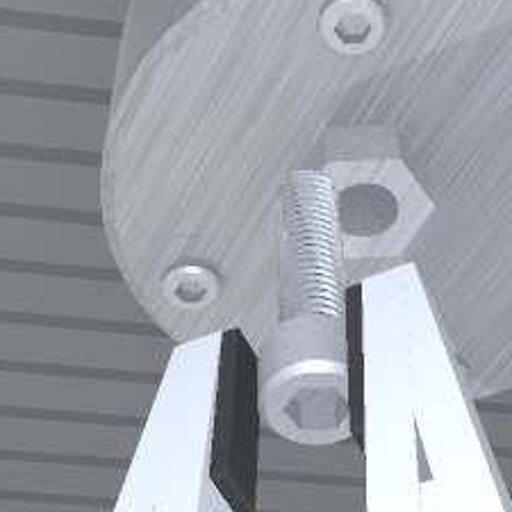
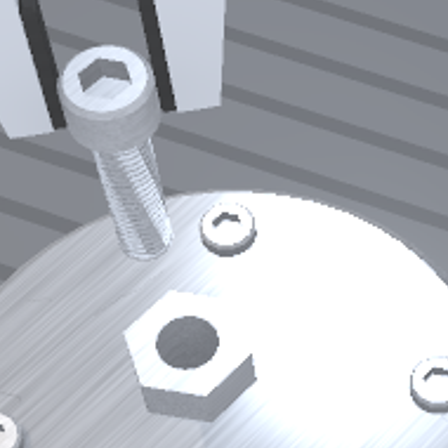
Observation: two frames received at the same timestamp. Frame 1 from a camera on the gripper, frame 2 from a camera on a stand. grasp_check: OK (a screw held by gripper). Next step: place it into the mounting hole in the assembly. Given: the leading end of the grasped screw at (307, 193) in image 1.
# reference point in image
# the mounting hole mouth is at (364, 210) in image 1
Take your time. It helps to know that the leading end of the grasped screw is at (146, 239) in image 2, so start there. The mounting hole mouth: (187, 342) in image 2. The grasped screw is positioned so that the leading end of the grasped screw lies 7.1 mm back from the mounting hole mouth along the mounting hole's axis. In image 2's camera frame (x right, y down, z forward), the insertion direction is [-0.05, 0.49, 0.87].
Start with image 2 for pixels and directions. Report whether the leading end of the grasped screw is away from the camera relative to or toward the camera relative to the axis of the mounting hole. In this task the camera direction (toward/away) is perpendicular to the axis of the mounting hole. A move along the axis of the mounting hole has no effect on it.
Away

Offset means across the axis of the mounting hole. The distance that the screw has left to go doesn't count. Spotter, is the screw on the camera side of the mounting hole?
No

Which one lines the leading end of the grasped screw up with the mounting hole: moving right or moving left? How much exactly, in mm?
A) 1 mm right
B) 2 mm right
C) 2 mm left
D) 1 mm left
B

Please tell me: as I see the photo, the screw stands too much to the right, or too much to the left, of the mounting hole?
Too much to the left
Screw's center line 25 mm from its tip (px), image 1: (316, 385)
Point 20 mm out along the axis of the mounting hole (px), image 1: (379, 347)
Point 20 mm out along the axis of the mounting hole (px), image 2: (162, 240)
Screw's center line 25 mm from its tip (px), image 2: (108, 95)
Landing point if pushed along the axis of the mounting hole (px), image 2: (155, 275)
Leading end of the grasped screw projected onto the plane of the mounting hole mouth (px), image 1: (304, 149)
